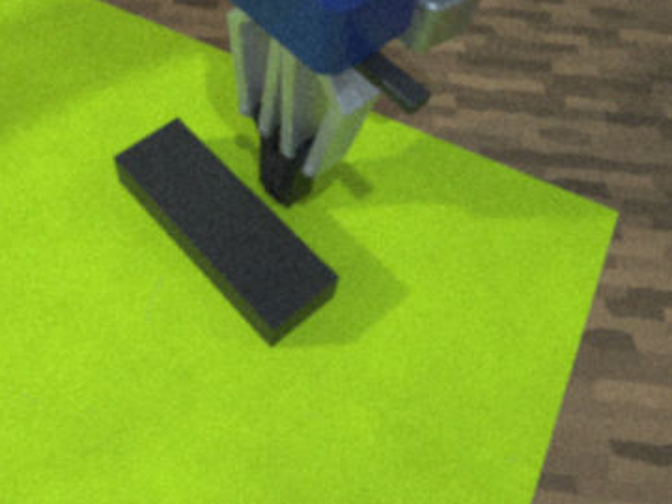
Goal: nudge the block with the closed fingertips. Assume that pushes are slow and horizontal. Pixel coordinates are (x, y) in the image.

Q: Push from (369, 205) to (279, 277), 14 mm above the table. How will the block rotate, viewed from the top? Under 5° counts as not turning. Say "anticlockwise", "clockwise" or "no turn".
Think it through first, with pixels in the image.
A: In the image, it goes mostly left.
The center of mass is at (221, 225).
The push's line passes below the center of mass.
Pushing left, below the center of mass, turns it clockwise.
Answer: clockwise
